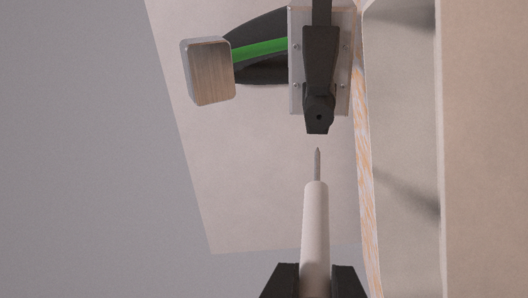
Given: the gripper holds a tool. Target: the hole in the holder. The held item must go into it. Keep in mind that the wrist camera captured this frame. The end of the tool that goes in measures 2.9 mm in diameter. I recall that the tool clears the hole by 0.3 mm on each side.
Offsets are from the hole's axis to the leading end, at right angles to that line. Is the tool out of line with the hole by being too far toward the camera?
No
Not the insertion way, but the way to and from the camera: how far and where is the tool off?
3.2 mm too far from the camera
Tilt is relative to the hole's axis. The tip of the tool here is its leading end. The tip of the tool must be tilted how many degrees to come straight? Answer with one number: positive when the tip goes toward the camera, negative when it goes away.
-7°
